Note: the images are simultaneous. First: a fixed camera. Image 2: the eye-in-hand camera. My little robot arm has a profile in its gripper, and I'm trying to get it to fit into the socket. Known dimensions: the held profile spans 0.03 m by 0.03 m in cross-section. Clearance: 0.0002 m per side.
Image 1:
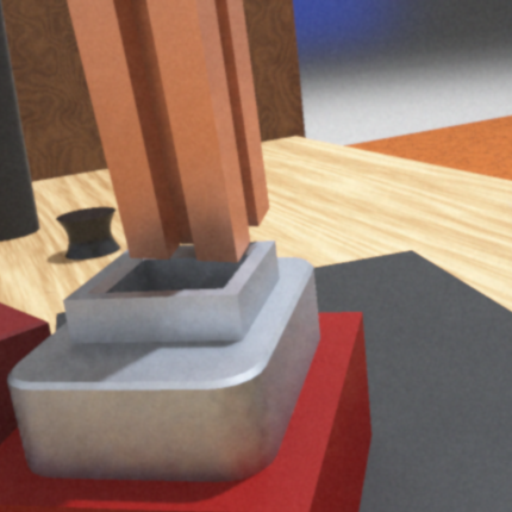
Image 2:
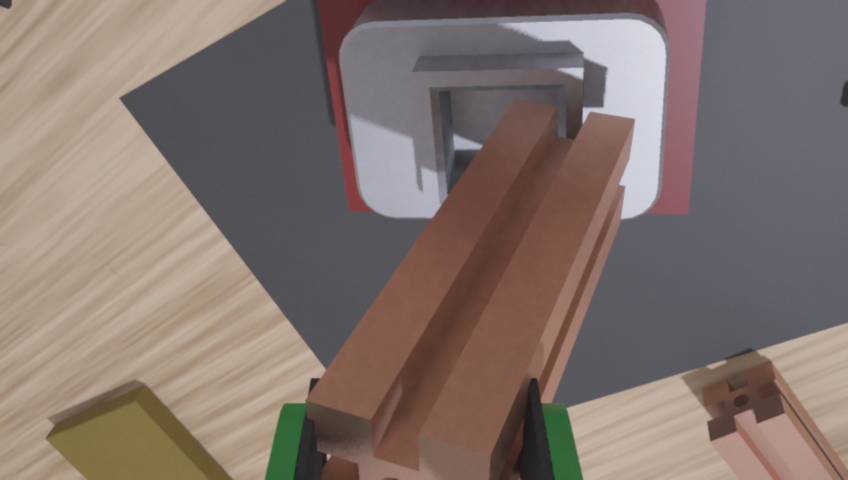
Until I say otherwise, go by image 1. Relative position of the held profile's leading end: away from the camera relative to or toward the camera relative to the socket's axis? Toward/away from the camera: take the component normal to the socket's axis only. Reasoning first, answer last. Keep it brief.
Image 1: tip at (202, 232), socket at (176, 268)
Image 2: tip at (568, 161), socket at (499, 147)
Let g be the gap along the axis, d the offset away from image 1's camera, and s the offset to the right in image 1
s ≈ 8.0 mm
In image 1 it looks 8.6 mm out along the axis: 0.96 g + 0.28 d - 0.01 s = 8.6
In image 2 it looks 18.0 mm across the axis (right is positive): 0.85 d + 0.53 s = 18.0
Solving: g = 4.3 mm, d = 16.2 mm
So: away
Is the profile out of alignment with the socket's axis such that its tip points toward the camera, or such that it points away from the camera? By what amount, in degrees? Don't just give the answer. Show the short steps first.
If it were straight, the profile would be seen about 76° from end-on
It's seen about 63° from end-on
Its rear end leans 76 - 63 = 13° toward the camera, so its tip points away from the camera
So: away, 13 deg
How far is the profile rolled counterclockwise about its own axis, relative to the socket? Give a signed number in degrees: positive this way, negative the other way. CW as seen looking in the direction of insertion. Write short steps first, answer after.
Across its tip, its midline runs from (152, 230) to (254, 233)
Matched to the socket, that would run from (150, 233) to (255, 231)
So it's rolled about 5° clockwise
So: -5
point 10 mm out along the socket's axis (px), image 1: (170, 230)
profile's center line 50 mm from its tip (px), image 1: (168, 48)
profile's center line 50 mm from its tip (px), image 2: (510, 274)
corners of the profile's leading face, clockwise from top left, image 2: (515, 98), (635, 118), (620, 222), (509, 199)
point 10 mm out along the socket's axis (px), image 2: (495, 165)
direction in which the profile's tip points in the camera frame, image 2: [0.37, -0.54, 0.75]
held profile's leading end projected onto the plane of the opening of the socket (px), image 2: (569, 154)
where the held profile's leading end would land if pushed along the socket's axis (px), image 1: (204, 247)
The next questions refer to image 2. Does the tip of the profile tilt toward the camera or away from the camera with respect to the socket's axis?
toward
